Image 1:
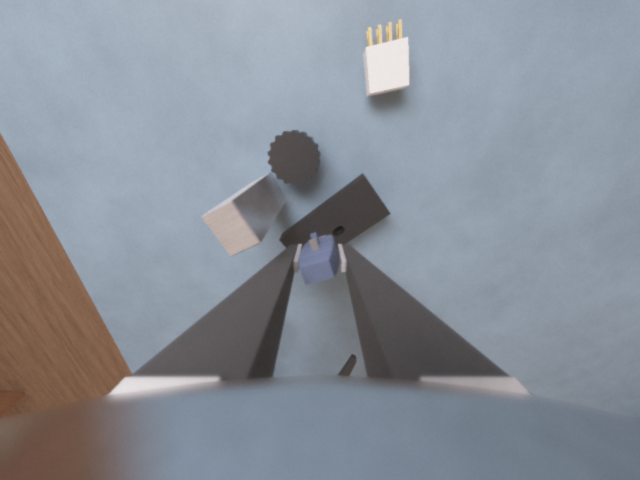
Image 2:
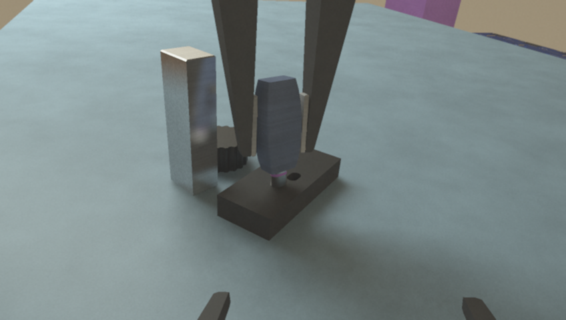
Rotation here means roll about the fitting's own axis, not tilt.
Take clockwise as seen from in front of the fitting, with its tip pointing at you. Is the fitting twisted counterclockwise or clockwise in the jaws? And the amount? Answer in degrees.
18° clockwise

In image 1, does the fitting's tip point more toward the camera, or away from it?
Away
